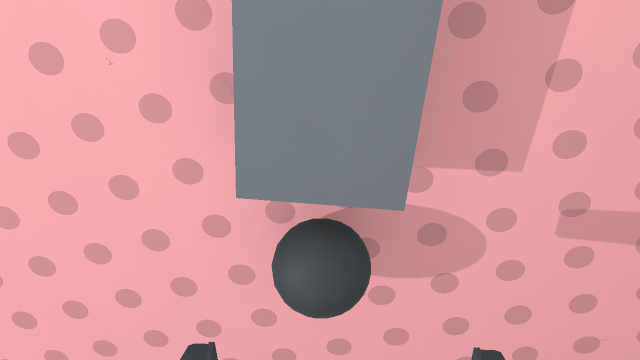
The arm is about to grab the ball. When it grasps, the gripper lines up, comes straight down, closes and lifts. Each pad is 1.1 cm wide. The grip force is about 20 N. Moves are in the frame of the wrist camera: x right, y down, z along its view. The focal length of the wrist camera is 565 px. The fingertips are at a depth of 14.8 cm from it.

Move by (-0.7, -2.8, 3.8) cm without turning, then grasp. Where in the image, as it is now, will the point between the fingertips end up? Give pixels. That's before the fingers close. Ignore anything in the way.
(317, 235)

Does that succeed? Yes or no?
No
